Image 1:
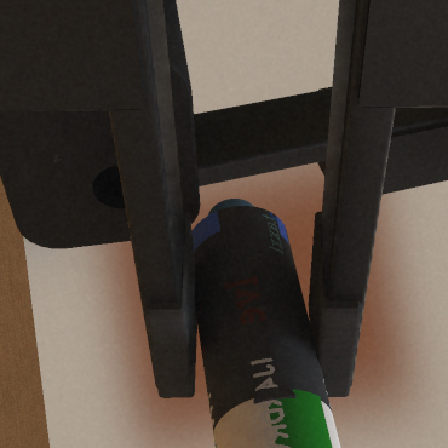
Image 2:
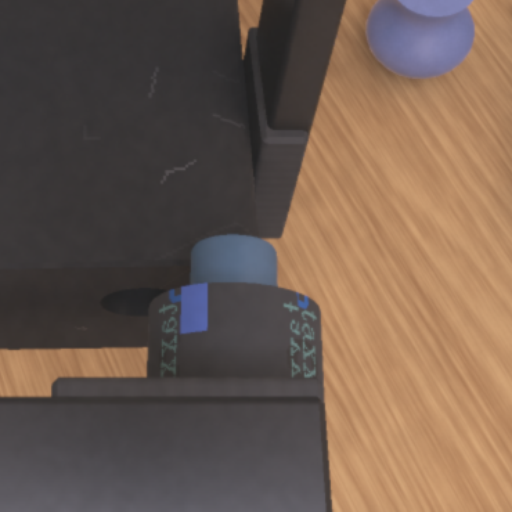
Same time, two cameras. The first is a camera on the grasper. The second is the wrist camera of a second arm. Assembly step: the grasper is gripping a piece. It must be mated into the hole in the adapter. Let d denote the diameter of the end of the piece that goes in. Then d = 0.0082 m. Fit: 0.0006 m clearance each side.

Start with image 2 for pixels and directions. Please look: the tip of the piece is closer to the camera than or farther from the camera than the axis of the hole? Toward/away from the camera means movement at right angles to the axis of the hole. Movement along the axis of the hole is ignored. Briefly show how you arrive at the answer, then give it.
Image 2: tip at (233, 250), hole at (142, 302)
Image 1: tip at (232, 216), hole at (123, 187)
Let g be the gap along the axis, d the offset away from image 2's camera, and s the offset to the right in image 2
s ≈ 9.6 mm
In image 2 it looks -4.7 mm out along the axis: 0.94 g + 0.33 d - 0.01 s = -4.7
In image 1 it looks 16.7 mm across the axis (right is positive): -0.99 d + 0.11 s = 16.7
Solving: g = 0.6 mm, d = -15.8 mm
Final answer: Closer

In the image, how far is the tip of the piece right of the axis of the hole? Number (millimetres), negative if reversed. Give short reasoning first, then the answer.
Tip at (233, 250), hole at (142, 302)
Gap along the axis ≈ 0.6 mm
Pushed straight in, it lands at (233, 244)
Its miss has a component of 93.3 px right
Scale that way ≈ 9.7 px/mm
Offset = 93.3 / 9.7 = 9.6 mm
Final answer: 9.6

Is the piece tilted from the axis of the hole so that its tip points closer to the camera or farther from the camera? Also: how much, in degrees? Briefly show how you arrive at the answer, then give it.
If it were straight, the piece would be seen about 68° from end-on
It's seen about 68° from end-on
Its back end leans 68 - 68 = 0°
Final answer: 0 degrees

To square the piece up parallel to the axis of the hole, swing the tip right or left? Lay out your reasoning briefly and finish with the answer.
Tip at (233, 250)
10 mm back along its center line: (234, 352)
If it were straight, that would be at (241, 352)
The difference has a component of 7.4 px left
At about 11.03 px/mm, that's 7.4 / 11.03 = 0.7 mm
Its back end leans asin(0.7 / 10) = 4° that way, so its tip points right
Final answer: Left
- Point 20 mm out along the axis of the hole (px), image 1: (133, 290)
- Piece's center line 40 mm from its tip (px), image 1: (273, 425)
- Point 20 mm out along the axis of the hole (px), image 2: (147, 491)
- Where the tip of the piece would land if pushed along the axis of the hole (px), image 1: (231, 213)

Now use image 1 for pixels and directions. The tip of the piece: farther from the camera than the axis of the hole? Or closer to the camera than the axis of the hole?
Farther

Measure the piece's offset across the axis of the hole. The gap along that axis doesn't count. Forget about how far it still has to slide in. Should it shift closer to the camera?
Yes
